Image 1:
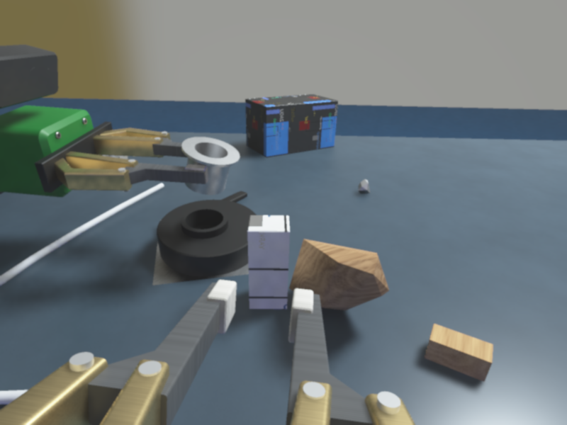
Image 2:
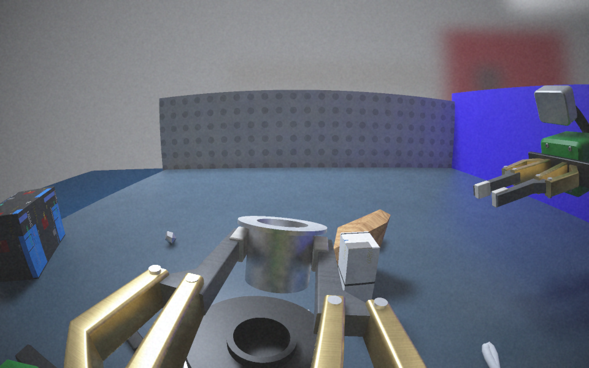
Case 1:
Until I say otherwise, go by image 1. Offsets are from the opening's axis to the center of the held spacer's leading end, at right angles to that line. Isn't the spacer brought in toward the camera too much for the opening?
Yes
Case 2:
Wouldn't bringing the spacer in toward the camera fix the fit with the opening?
No
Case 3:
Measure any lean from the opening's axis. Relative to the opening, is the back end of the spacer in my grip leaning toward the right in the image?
Yes
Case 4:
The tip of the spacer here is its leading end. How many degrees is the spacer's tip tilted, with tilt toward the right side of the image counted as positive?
-13°
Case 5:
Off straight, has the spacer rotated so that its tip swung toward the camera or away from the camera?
Away from the camera
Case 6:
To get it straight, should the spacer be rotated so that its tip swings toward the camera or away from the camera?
Toward the camera
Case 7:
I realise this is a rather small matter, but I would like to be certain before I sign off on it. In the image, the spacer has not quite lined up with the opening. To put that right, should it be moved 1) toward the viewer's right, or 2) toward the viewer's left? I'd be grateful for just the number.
2
